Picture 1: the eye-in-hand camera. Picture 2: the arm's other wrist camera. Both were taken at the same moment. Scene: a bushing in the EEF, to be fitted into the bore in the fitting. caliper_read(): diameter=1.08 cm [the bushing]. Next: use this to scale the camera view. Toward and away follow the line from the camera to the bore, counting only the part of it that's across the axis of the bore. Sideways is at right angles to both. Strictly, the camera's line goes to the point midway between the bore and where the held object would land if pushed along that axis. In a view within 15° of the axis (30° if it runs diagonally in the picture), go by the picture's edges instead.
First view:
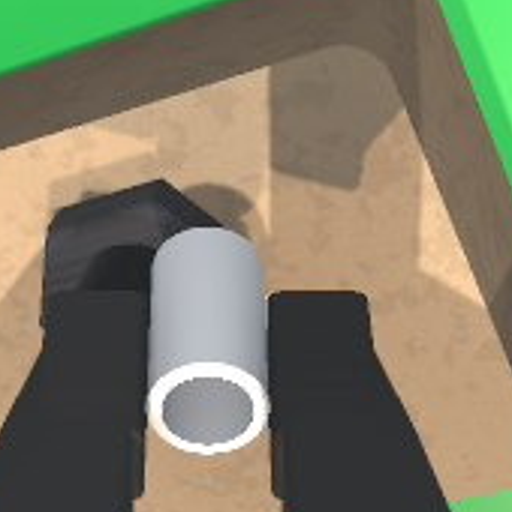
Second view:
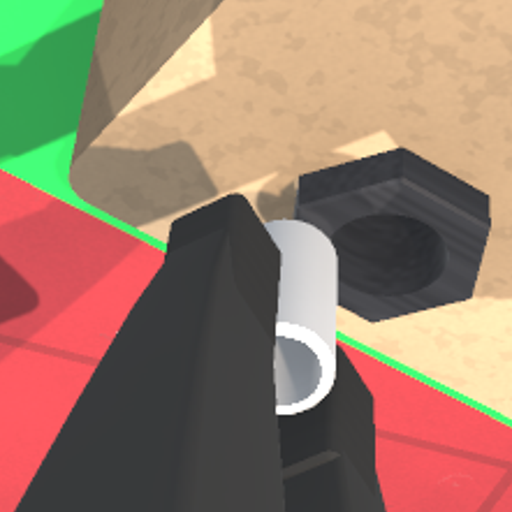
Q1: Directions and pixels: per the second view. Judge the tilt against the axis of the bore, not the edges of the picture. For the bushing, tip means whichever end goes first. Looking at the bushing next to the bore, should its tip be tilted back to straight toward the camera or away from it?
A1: Its tip should be tilted back toward the camera.

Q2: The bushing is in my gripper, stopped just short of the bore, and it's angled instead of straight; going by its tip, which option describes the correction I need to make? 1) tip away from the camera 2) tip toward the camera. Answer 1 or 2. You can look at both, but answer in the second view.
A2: 2

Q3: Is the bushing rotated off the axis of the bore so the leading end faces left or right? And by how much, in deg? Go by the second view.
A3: left, 0.8°

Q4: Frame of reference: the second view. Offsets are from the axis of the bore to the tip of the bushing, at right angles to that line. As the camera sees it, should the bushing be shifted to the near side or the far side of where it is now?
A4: the far side

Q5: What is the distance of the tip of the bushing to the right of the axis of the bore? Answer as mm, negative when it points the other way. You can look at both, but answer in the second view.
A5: -10.8

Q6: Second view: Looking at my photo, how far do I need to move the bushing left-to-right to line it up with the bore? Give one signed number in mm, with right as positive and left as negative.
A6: +10.8 mm
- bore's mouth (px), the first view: (138, 301)
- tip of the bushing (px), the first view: (207, 270)
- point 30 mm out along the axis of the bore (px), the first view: (43, 471)
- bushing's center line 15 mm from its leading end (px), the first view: (207, 374)
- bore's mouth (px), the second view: (386, 255)
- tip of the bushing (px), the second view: (286, 263)
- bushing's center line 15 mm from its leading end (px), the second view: (281, 343)
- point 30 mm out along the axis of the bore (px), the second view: (382, 485)
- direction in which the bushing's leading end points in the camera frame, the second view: [0.03, -0.46, 0.89]
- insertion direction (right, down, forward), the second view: [0.05, -0.69, 0.72]
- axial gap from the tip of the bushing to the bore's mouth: 4.8 mm
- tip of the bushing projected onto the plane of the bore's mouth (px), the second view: (289, 230)
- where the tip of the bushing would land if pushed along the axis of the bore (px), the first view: (219, 248)

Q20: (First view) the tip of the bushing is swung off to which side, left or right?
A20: left

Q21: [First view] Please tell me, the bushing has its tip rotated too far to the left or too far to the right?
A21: Too far to the left.
